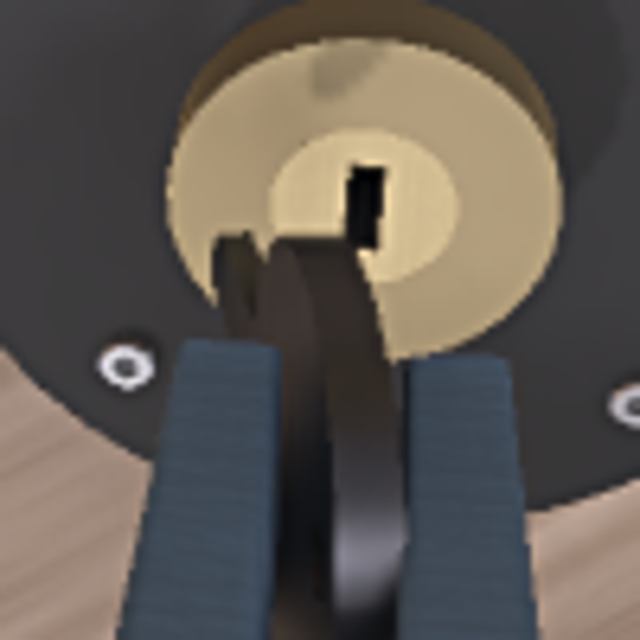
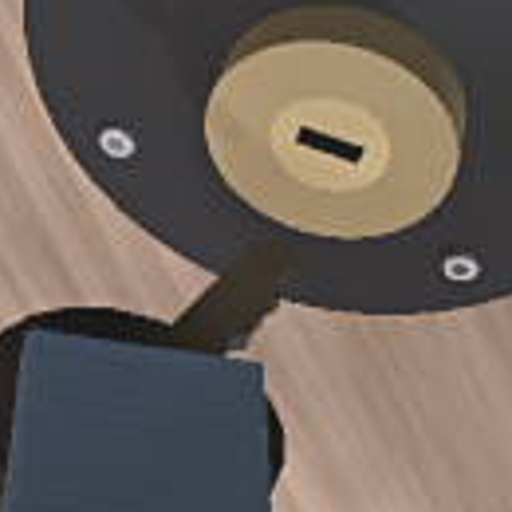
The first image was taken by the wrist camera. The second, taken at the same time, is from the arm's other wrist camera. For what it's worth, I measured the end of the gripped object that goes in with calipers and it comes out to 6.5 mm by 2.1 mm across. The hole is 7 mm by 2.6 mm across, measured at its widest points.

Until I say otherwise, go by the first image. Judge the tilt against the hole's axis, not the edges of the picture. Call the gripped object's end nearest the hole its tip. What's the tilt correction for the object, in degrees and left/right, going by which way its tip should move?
11° right
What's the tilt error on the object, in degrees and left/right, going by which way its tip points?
11° left
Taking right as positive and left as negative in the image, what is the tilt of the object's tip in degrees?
-11°
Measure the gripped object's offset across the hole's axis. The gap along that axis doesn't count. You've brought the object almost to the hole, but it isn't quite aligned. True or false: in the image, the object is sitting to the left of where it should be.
True
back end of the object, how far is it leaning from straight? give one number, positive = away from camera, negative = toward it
-15°
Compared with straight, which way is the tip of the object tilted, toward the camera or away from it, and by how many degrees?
Away from the camera, 15°
